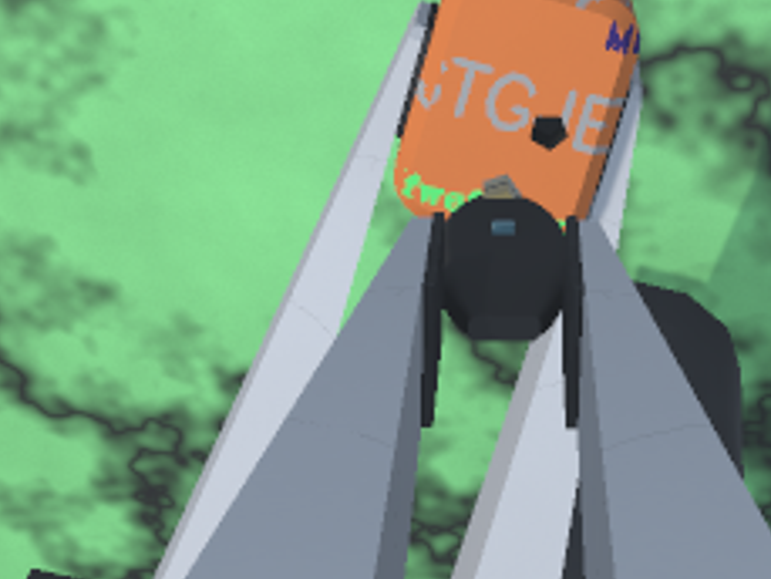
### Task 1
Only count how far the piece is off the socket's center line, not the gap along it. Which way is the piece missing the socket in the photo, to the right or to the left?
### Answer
It's missing it to the left.
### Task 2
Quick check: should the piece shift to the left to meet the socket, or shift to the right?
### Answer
It should shift to the right.
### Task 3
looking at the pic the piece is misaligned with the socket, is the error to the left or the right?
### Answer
to the left
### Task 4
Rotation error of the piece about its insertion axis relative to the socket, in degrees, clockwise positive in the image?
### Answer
-15
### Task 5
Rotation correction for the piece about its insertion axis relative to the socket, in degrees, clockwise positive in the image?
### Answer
+15
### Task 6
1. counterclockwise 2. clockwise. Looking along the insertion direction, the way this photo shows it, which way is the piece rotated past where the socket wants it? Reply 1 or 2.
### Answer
1
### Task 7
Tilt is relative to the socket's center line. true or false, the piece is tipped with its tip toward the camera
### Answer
false
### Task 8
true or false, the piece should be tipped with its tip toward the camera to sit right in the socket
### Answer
true
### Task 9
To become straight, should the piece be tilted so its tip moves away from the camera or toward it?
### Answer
It should be tilted so its tip moves toward the camera.
